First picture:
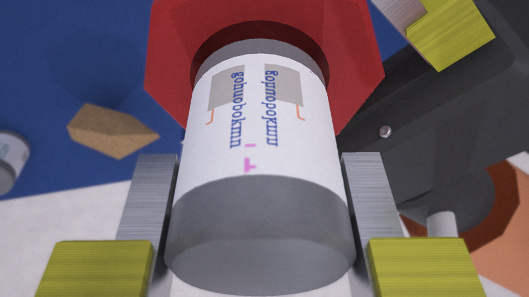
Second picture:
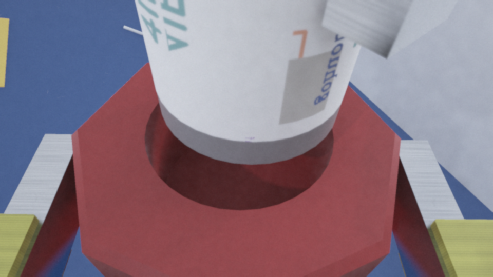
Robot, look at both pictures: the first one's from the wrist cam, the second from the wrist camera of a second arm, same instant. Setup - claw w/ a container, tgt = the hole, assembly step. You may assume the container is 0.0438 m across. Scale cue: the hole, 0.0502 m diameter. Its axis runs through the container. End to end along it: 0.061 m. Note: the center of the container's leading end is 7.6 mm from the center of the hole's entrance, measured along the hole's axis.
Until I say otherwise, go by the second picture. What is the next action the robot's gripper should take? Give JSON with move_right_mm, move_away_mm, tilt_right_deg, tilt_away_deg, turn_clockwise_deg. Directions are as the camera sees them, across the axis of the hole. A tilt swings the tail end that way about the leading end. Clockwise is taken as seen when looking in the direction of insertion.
{"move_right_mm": -2.2, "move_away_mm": -2.2, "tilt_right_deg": 0, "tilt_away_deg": 0, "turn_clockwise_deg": 0}
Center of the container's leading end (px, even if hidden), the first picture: (259, 91)
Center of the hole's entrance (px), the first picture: (259, 83)
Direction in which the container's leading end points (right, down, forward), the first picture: [-0.01, -0.78, 0.62]
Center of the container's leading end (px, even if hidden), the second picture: (249, 100)
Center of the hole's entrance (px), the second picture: (239, 126)
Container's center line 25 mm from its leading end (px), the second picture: (253, 5)
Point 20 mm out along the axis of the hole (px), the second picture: (241, 65)
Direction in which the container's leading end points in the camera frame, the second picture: [-0.03, 0.66, 0.75]
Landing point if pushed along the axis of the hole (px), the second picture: (248, 121)
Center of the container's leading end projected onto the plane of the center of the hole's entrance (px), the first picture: (259, 76)
